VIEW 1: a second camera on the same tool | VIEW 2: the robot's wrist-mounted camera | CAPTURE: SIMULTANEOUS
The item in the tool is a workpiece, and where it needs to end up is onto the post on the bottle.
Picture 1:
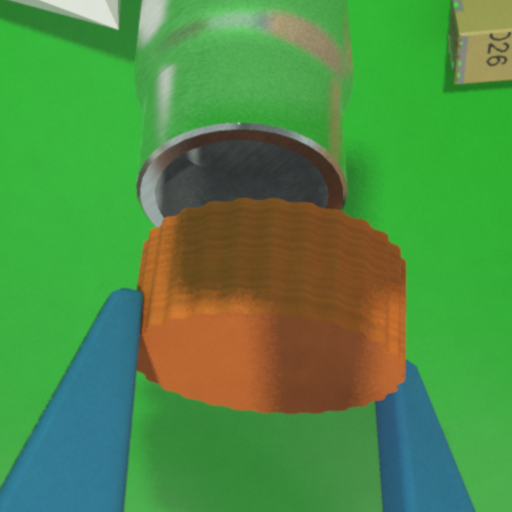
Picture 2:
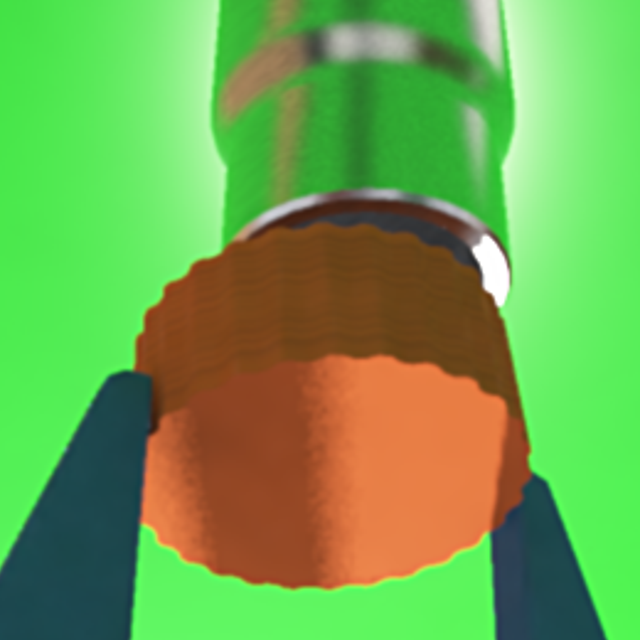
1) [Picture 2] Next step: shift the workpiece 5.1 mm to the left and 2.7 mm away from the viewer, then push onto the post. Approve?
Not yet. That move goes the wrong way. Tilt the workpiece's tail end 5° to the left and 8° away from the viewer, pivoting on its leading end. Shift the workpiece 5.1 mm to the right and 2.7 mm away from the viewer. Then push it straight on.

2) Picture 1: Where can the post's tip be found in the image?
(241, 198)

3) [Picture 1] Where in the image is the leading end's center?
(273, 265)

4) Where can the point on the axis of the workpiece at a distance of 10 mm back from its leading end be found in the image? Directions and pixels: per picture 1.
(268, 323)

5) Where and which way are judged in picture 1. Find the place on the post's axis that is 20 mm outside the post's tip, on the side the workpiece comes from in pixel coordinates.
(239, 301)

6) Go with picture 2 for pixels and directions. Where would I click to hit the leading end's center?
(321, 358)

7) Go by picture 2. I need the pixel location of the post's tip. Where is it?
(365, 288)

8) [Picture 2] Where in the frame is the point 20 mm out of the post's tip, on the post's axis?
(367, 435)

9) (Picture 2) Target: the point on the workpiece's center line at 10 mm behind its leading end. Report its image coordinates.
(327, 429)

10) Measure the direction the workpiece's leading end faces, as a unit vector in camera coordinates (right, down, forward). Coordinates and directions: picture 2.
[-0.04, -0.73, 0.68]

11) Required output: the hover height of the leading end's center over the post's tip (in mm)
11.7

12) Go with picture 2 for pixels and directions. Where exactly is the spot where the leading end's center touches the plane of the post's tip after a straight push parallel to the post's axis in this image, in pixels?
(322, 274)

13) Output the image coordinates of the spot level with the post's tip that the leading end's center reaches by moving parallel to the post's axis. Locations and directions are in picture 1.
(272, 208)

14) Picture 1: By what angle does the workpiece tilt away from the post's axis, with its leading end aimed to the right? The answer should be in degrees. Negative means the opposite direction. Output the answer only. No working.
4

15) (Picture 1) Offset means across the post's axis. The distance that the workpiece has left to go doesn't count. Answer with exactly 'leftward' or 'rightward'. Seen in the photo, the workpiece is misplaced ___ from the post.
rightward

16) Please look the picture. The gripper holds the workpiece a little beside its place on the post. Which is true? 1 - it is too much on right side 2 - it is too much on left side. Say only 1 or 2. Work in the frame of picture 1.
1
